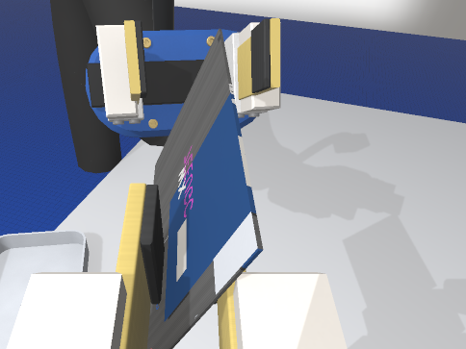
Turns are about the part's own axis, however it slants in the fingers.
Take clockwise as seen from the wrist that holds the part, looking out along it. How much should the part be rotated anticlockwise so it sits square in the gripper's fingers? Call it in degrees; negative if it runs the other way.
25
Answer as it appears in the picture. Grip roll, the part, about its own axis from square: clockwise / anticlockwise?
Clockwise
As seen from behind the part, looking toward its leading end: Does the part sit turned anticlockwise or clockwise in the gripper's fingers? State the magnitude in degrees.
25° clockwise
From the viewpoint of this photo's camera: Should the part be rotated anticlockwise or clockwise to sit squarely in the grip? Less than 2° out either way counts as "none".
Anticlockwise
